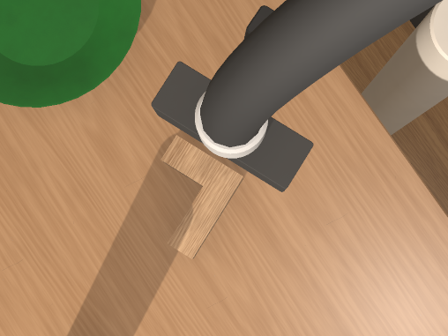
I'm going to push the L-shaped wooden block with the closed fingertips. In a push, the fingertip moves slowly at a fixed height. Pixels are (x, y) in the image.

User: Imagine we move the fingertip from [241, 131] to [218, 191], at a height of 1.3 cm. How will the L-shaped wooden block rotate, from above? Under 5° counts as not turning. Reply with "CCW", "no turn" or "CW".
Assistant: CW
